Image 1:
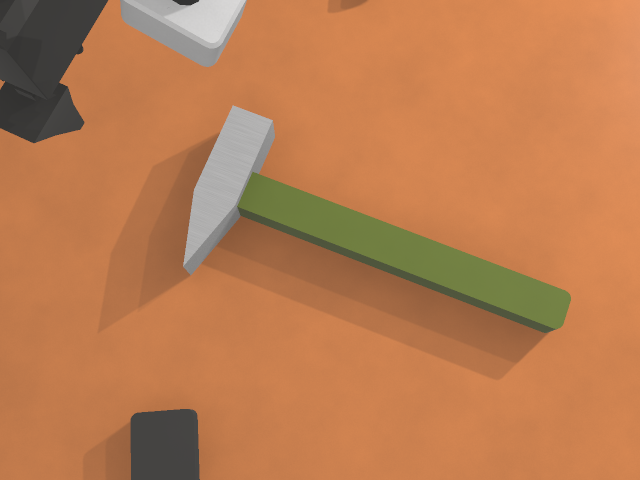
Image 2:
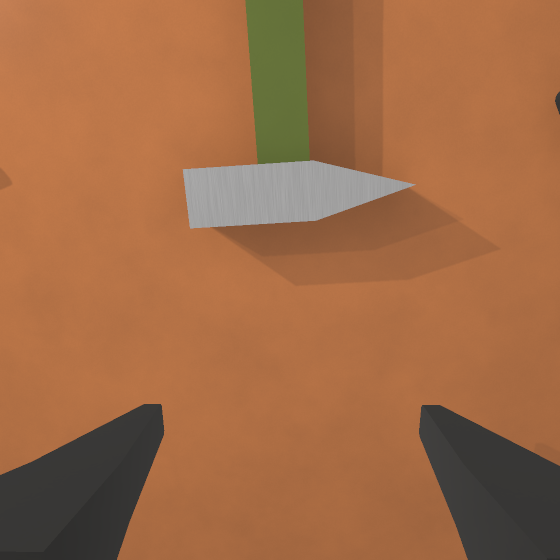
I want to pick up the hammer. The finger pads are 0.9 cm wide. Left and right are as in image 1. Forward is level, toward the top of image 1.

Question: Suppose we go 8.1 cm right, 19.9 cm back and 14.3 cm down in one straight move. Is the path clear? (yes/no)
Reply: yes
